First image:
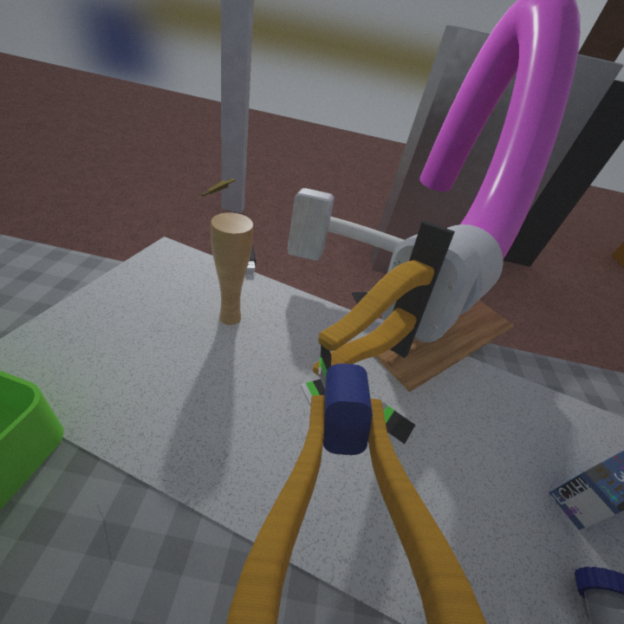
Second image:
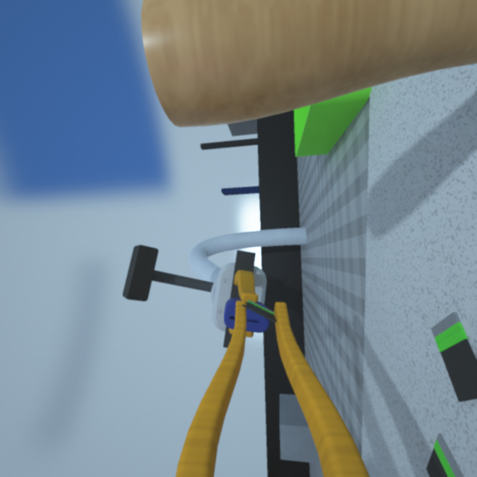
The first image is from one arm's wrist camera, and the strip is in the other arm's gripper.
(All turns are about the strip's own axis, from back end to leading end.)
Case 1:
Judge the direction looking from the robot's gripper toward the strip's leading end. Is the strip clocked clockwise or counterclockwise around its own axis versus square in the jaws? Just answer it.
Clockwise

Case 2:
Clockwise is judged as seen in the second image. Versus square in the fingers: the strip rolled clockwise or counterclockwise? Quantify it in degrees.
Clockwise, 23°

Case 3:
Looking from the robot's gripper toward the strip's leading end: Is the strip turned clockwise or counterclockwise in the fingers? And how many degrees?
Clockwise, 23°

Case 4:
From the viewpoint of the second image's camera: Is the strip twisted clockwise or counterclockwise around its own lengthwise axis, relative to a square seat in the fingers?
Clockwise
